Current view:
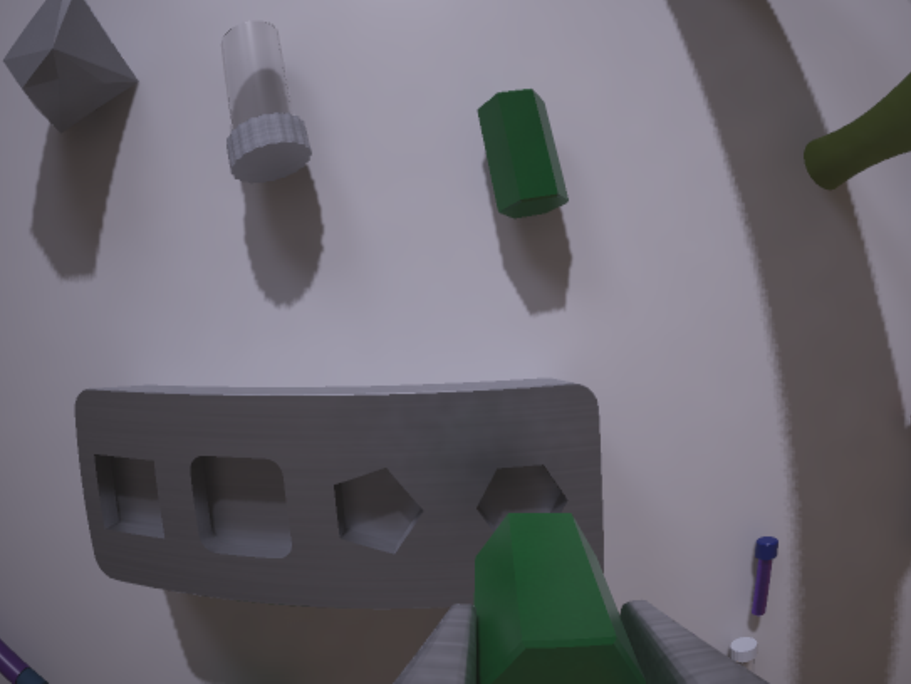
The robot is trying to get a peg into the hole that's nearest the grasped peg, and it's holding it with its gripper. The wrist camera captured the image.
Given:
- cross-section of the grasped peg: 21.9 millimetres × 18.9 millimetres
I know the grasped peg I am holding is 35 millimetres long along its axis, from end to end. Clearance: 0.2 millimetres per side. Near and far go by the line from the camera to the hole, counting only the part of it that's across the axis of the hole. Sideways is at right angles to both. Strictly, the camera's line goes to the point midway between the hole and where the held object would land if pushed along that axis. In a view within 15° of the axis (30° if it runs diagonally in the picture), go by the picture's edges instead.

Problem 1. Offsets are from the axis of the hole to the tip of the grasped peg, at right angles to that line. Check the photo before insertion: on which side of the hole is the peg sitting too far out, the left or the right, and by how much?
The left, 2.2 mm
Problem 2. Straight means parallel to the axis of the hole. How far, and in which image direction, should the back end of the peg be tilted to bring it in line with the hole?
7° to the right
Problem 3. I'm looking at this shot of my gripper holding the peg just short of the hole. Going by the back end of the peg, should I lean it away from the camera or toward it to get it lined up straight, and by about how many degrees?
Toward the camera, 7°
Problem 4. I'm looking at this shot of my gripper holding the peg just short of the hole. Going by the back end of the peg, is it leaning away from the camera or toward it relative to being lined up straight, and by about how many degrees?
Away from the camera, 7°
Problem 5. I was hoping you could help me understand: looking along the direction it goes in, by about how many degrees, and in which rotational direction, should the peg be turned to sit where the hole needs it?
5° counterclockwise
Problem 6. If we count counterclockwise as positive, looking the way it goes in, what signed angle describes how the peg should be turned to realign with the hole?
5°
